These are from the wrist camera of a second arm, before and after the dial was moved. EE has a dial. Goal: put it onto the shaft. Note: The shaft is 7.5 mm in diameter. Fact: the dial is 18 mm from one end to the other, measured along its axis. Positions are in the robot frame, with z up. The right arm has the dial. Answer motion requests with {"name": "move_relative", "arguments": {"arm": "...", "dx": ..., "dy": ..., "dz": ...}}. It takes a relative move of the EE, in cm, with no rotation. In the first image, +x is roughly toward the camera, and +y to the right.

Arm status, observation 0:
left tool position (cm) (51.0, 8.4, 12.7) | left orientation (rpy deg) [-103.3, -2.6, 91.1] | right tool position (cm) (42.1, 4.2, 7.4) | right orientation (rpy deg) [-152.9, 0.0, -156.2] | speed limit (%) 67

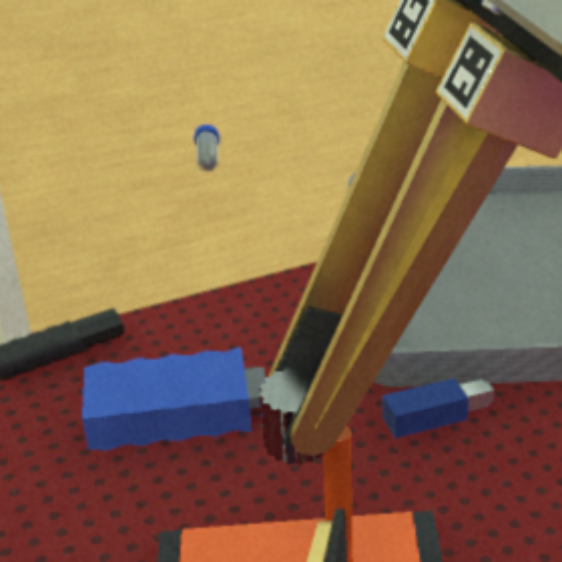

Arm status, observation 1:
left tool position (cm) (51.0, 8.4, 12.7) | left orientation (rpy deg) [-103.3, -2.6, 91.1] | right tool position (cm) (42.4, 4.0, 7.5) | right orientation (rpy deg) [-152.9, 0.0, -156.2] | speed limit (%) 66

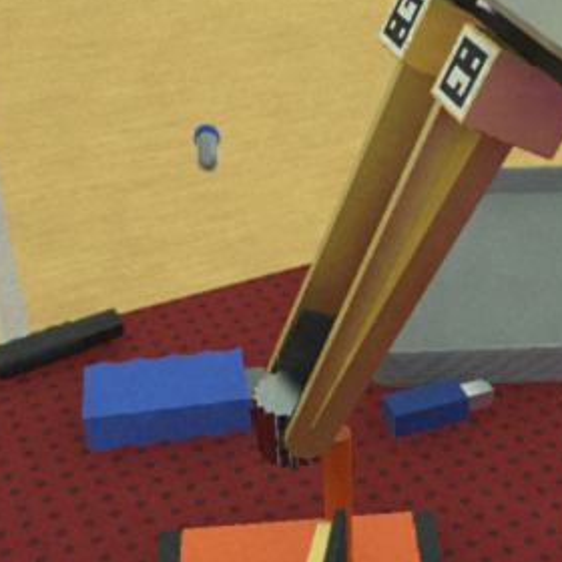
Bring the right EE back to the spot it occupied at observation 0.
{"name": "move_relative", "arguments": {"arm": "right", "dx": -0.3, "dy": 0.2, "dz": -0.1}}

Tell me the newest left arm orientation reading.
[-103.3, -2.6, 91.1]
